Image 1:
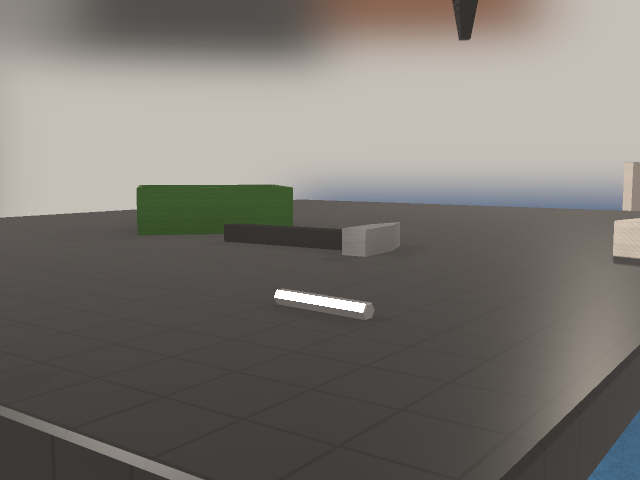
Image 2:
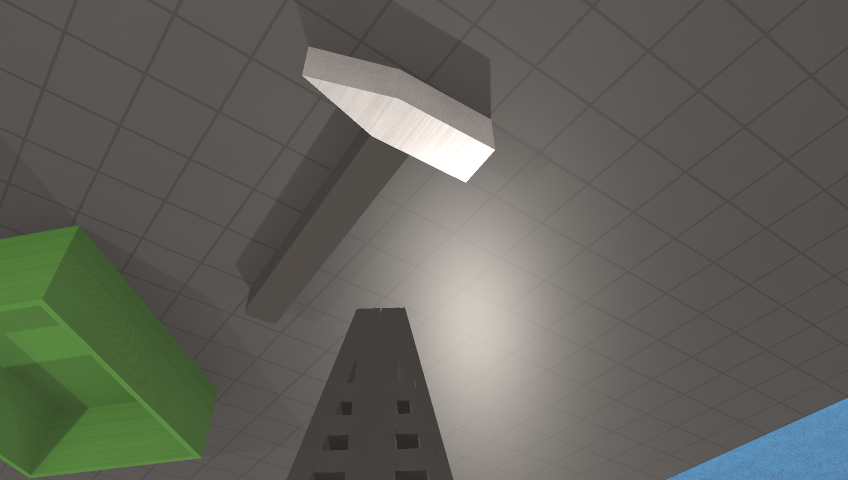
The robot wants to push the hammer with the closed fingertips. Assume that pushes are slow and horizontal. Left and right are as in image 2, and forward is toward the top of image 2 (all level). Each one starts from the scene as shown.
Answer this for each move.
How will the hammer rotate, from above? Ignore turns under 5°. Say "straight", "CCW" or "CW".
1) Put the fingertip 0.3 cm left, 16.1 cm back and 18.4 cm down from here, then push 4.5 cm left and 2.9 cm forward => CW
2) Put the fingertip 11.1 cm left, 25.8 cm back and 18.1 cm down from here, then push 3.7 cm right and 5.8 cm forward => straight
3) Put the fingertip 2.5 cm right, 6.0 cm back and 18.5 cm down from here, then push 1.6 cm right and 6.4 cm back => CW
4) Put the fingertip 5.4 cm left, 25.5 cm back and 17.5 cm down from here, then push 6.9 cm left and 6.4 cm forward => CW
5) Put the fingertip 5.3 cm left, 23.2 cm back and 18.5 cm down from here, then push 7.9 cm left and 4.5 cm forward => CW
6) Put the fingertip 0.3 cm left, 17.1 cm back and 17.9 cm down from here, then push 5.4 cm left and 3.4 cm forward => CW
